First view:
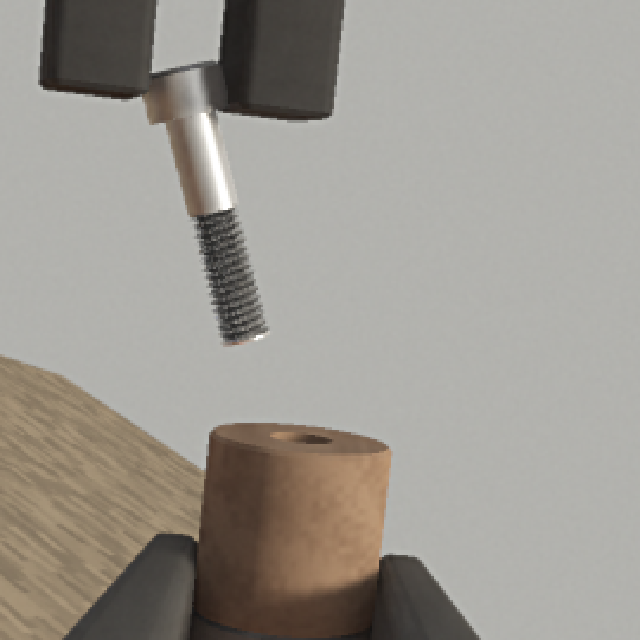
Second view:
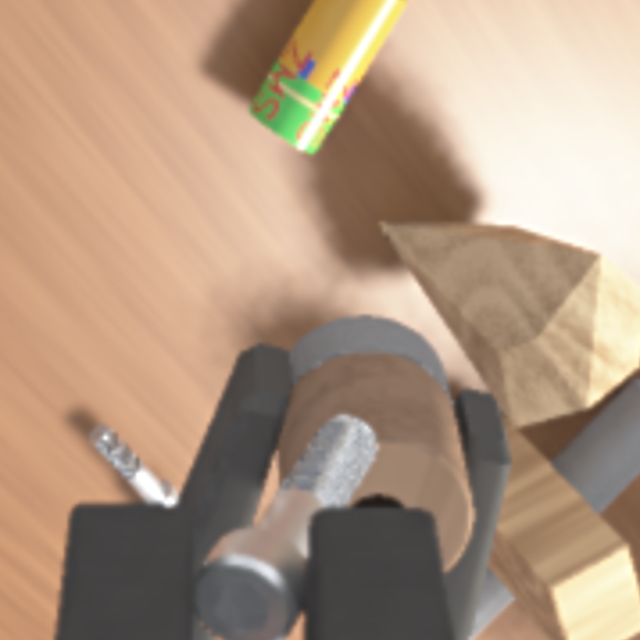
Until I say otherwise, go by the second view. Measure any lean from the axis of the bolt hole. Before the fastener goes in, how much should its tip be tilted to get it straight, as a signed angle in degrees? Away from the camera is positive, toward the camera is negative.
-4°
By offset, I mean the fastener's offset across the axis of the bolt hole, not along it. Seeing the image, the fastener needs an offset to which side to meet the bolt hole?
The right
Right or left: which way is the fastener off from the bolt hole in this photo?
It's off to the left.
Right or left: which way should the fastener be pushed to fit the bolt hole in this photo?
It should be pushed to the right.
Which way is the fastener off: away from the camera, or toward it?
toward
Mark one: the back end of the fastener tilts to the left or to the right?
left
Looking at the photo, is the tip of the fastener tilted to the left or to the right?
To the right.
